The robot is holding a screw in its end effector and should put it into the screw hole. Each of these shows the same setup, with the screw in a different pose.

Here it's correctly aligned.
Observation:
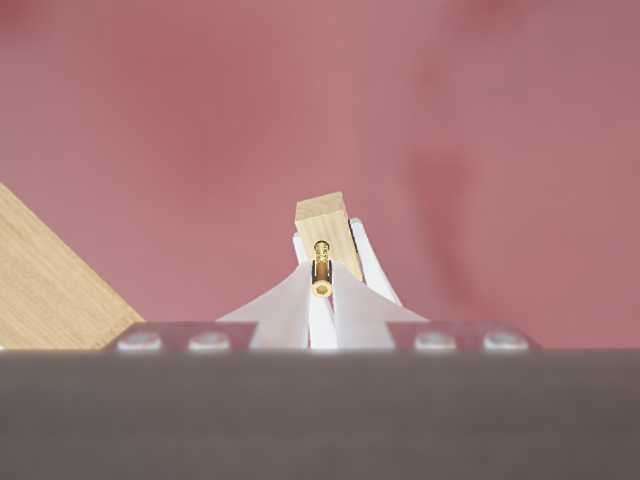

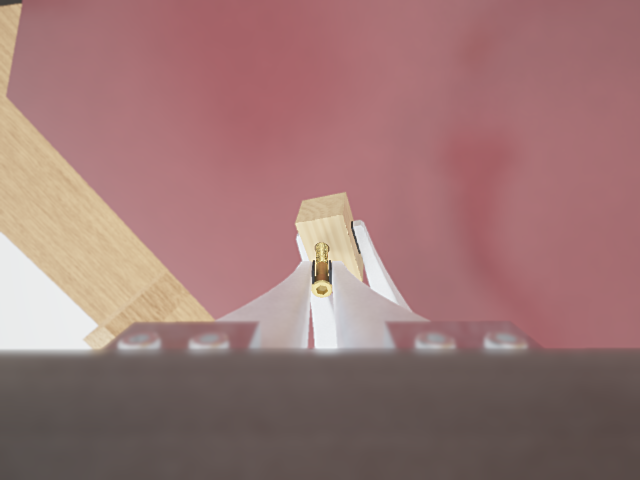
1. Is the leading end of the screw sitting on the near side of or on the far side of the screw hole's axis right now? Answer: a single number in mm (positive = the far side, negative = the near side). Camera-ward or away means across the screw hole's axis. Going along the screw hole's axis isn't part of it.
-1.3
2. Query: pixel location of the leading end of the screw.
(321, 247)

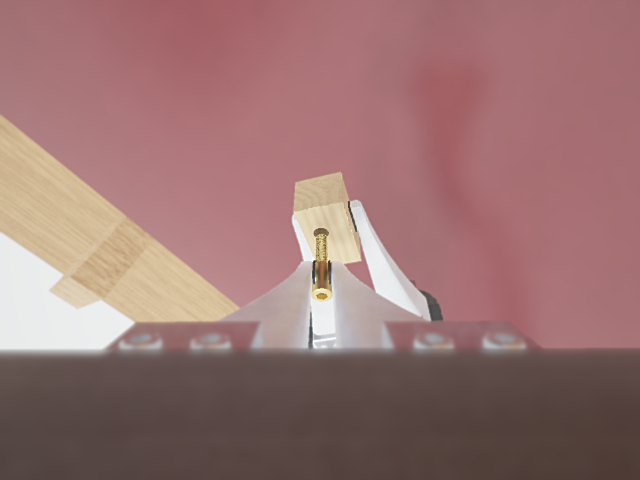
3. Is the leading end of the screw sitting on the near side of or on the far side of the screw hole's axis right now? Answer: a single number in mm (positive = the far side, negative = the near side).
0.1
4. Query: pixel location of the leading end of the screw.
(321, 238)
